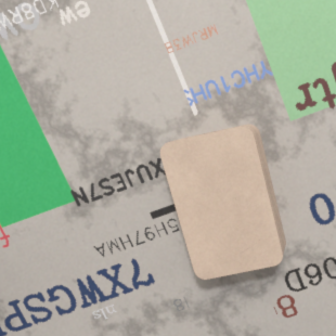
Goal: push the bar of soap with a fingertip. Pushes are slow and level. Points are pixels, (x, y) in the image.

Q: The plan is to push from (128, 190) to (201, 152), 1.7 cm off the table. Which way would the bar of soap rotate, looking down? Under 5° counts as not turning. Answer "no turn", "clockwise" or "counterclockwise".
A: clockwise
